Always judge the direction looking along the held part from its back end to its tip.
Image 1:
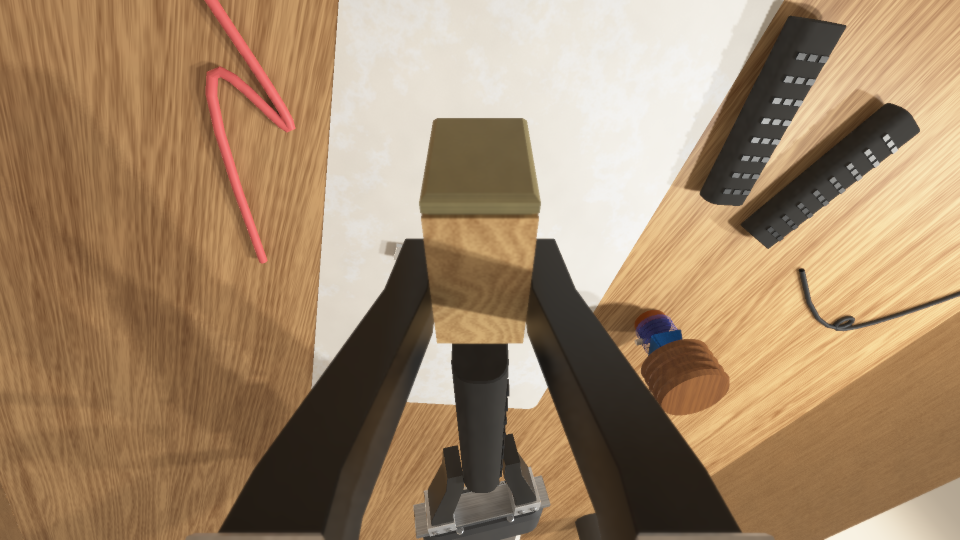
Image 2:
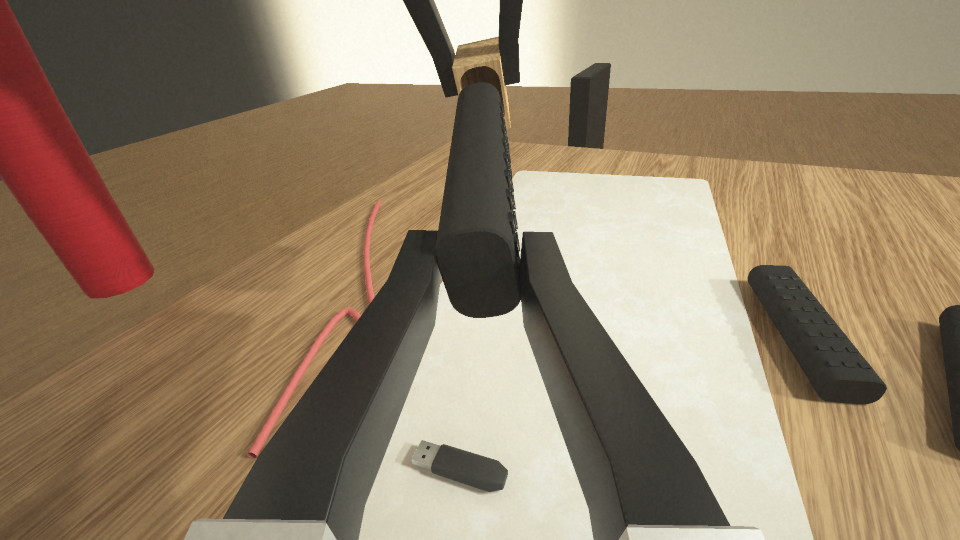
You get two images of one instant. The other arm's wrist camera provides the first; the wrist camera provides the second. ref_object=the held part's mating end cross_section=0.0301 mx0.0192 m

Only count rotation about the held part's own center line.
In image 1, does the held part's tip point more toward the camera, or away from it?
Toward
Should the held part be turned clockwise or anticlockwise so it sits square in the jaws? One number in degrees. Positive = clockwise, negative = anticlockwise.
+12
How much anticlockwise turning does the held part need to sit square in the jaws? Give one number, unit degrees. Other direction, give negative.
-12
